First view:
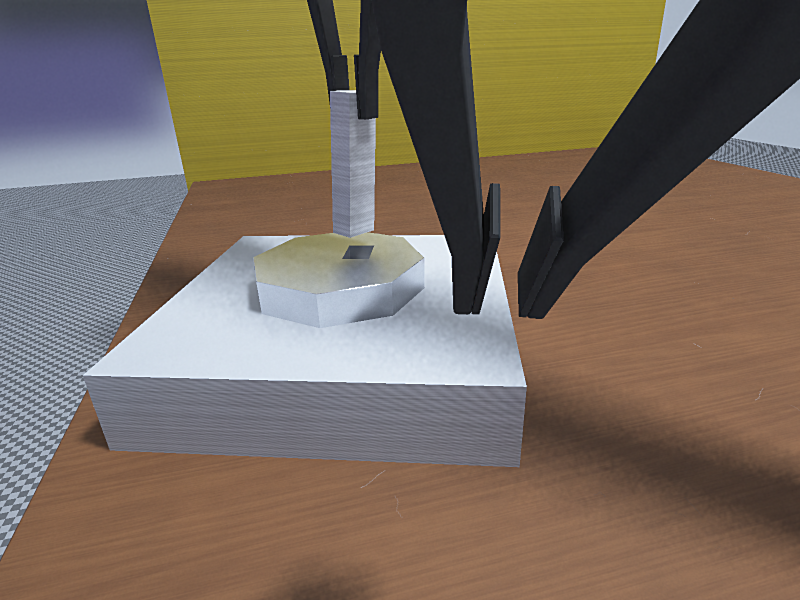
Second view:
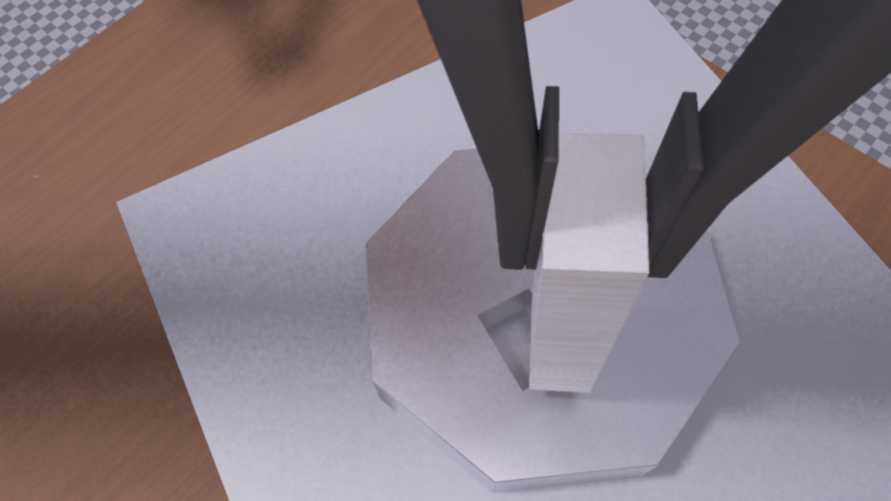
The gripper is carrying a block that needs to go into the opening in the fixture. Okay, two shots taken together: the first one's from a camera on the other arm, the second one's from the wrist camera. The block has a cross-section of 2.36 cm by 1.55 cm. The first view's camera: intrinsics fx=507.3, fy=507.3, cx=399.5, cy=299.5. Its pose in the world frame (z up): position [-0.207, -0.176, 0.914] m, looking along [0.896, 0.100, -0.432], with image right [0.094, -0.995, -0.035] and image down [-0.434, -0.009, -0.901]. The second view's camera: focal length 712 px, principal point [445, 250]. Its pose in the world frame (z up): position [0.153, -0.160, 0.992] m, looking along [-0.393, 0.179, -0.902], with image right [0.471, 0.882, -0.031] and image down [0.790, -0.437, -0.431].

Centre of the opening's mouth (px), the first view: [358, 251]
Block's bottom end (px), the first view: [353, 231]
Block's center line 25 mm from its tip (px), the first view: [353, 194]
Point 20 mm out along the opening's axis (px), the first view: [356, 222]
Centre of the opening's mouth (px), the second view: [525, 338]
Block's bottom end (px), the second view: [559, 347]
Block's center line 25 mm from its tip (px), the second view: [566, 318]
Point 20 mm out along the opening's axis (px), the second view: [531, 313]
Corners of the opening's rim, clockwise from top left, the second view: [477, 315], [528, 288], [575, 362], [522, 391]
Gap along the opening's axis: 11 mm
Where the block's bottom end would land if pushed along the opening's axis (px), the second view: [555, 359]
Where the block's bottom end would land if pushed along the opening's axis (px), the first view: [355, 247]
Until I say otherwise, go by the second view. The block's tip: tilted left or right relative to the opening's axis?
Right
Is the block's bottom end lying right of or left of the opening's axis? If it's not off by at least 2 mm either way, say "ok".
Right
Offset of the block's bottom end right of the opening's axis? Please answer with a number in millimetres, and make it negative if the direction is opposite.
10
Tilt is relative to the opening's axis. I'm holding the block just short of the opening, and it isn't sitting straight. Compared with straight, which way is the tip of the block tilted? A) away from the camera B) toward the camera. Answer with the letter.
A
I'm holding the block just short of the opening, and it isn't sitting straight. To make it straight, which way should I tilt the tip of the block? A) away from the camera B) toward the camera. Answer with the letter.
B
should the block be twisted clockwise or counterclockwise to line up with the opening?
counterclockwise
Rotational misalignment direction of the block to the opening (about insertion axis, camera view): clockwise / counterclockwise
clockwise
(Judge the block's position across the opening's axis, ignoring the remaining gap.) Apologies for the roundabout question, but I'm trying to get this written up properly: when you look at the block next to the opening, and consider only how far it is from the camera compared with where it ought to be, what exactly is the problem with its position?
It's too close to the camera
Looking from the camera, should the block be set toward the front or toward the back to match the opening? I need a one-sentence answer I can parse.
It should be set toward the back.
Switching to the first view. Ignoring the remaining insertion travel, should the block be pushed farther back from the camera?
No.
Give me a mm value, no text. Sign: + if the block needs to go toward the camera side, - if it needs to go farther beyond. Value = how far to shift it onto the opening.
10
